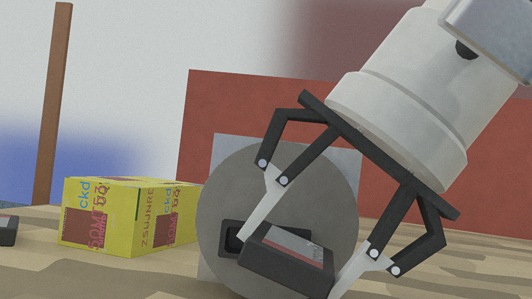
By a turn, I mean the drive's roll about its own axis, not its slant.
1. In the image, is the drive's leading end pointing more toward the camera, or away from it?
away

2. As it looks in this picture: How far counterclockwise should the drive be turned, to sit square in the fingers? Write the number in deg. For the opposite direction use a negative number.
-15

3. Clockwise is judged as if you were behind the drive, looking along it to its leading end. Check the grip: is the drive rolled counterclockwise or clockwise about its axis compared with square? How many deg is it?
15° counterclockwise

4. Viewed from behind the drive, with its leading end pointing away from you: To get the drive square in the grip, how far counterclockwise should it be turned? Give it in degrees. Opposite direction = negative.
-15

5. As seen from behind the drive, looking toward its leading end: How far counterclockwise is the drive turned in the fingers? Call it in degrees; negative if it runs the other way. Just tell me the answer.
15
